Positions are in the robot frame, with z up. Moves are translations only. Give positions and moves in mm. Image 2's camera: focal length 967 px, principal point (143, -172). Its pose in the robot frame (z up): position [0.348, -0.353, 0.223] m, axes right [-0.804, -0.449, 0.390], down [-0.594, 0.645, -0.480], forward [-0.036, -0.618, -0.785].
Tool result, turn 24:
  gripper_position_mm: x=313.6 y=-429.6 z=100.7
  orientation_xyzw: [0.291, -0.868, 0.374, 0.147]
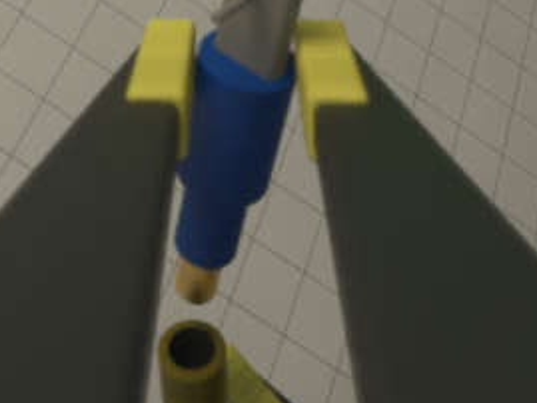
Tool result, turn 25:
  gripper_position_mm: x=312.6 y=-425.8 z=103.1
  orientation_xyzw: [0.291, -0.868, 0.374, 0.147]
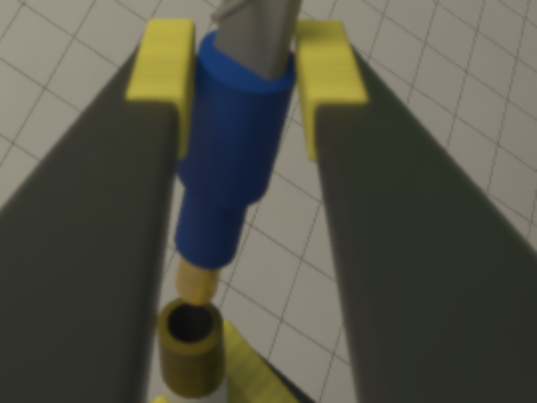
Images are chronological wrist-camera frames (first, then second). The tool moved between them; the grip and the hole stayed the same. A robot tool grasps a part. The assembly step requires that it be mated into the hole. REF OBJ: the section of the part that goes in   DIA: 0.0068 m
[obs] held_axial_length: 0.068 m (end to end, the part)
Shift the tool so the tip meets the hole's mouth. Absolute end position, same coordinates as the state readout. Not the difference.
x=308.7 y=-422.8 z=96.7
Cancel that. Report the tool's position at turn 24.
x=313.6 y=-429.6 z=100.7
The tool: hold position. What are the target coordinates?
x=312.6 y=-425.8 z=103.1
